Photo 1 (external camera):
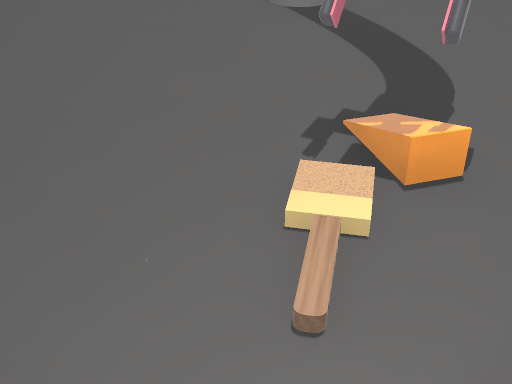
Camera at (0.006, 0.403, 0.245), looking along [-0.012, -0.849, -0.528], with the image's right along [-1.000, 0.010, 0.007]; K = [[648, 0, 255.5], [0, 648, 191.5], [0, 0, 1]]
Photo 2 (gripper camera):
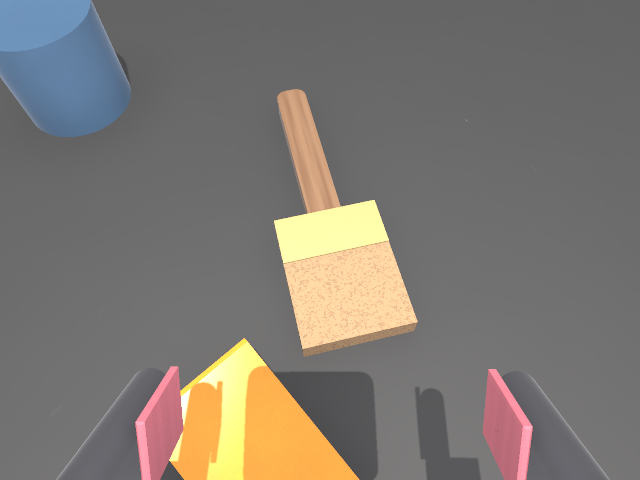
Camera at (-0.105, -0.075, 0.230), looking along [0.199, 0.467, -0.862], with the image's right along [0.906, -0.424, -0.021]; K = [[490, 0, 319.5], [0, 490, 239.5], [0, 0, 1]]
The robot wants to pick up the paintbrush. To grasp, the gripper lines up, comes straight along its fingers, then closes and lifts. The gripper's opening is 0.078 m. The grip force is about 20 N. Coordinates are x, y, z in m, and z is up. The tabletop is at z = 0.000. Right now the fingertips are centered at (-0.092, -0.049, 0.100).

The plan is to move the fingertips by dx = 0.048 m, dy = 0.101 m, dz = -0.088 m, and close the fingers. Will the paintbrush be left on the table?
No
